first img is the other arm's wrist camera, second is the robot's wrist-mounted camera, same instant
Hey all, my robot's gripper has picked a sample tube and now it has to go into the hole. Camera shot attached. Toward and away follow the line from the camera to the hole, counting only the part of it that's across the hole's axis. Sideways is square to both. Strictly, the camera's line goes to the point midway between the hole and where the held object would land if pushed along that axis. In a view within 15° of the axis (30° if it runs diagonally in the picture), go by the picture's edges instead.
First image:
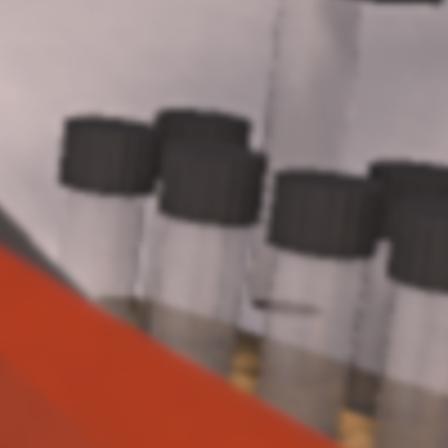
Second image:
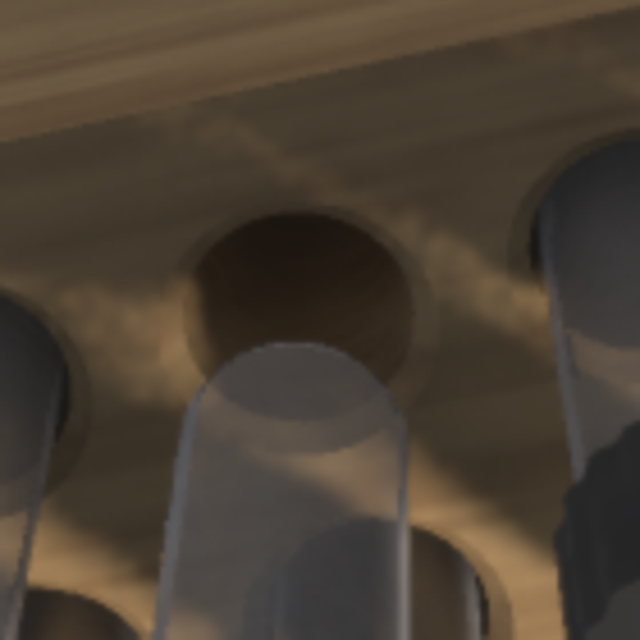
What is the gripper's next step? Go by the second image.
It's lined up and straight, so guide it straight in.
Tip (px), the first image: (286, 307)
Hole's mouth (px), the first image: (278, 371)
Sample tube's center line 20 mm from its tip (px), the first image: (306, 135)
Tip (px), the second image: (295, 434)
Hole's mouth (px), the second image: (298, 330)
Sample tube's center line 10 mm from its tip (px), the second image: (284, 596)
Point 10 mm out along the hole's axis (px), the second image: (294, 470)
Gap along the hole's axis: 7.6 mm
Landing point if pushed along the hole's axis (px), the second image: (298, 331)
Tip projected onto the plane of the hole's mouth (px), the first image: (278, 371)
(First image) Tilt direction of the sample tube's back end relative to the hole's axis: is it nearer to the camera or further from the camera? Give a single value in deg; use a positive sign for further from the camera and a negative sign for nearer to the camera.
1
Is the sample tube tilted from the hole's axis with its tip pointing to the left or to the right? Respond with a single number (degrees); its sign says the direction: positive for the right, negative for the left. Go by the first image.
1
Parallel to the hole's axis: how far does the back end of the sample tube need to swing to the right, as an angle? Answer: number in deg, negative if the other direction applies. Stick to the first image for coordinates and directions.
1
